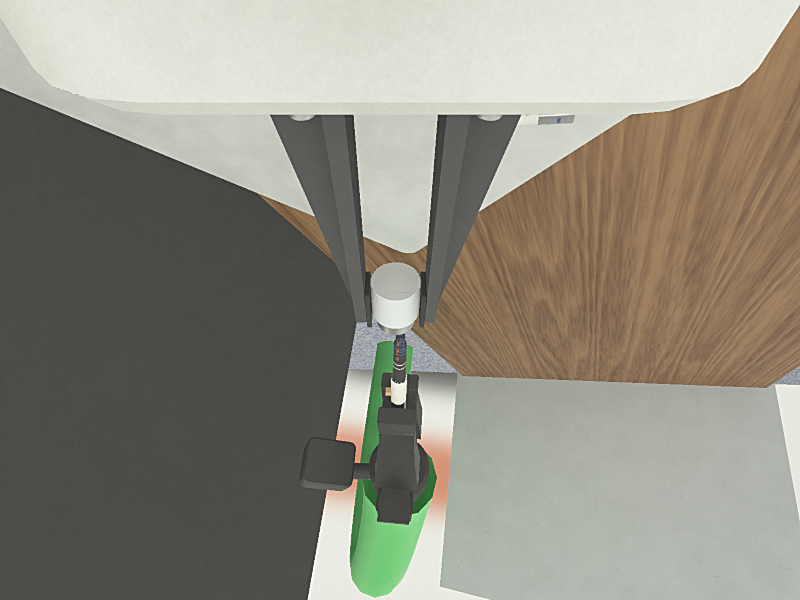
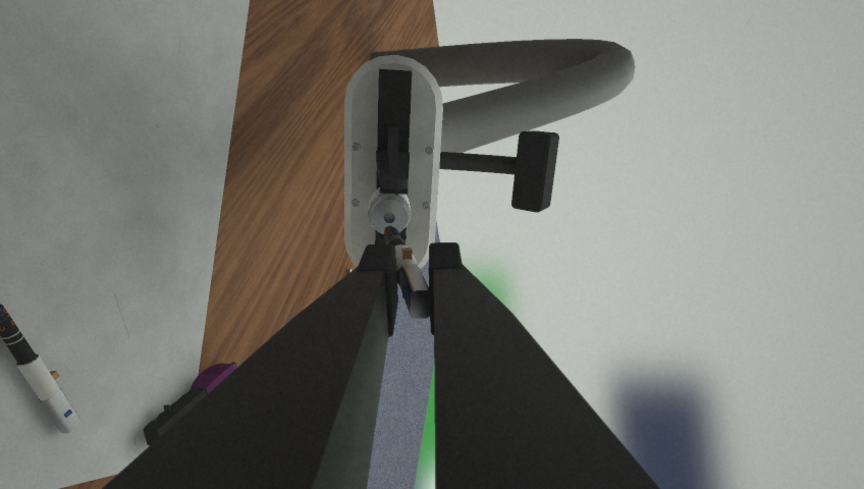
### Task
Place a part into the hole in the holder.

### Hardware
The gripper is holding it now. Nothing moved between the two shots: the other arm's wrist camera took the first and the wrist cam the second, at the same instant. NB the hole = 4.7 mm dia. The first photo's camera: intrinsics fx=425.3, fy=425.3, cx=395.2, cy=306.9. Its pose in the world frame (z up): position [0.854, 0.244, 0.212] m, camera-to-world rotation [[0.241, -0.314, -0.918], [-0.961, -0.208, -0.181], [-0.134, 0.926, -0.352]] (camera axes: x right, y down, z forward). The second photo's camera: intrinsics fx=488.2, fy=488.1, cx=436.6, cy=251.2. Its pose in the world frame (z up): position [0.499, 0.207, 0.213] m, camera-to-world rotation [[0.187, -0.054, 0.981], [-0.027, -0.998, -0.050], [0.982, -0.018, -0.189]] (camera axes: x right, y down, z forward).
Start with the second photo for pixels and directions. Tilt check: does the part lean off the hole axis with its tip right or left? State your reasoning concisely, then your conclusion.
Tip at (389, 230)
50 mm back along its center line: (408, 274)
If it were straight, that would be at (389, 276)
The difference has a component of 18.6 px right
At about 3.38 px/mm, that's 18.6 / 3.38 = 5.5 mm
Its tail end leans asin(5.5 / 50) = 6° that way, so its tip points left
So: Left
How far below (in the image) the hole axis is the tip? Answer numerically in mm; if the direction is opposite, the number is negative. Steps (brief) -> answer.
Tip at (389, 230), hole at (389, 217)
Gap along the axis ≈ 11.9 mm
Pushed straight in, it lands at (389, 222)
Its miss has a component of 4.9 px toward the bottom of the picture
Scale that way ≈ 2.34 px/mm
Offset = 4.9 / 2.34 = 2.1 mm
So: 2.1
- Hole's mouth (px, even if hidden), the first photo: (395, 318)
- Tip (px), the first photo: (400, 335)
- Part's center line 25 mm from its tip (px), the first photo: (399, 368)
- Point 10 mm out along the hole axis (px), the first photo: (395, 332)
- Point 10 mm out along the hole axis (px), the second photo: (389, 224)
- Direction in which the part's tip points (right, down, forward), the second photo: [-0.20, -0.30, 0.93]
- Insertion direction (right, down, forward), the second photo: [-0.09, -0.31, 0.94]
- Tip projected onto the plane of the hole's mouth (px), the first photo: (400, 319)
